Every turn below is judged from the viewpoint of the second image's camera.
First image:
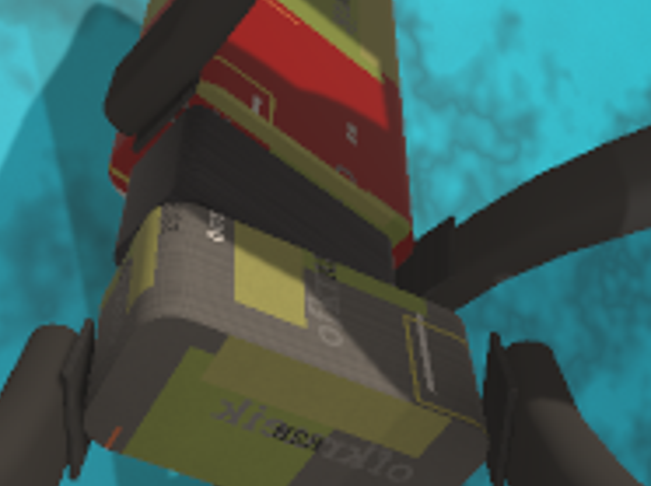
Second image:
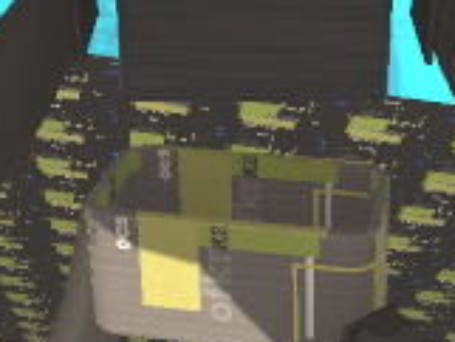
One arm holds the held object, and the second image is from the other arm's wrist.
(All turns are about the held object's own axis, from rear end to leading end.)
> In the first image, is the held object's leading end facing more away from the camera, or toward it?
away
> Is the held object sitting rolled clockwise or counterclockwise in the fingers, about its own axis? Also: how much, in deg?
counterclockwise, 27.0 degrees
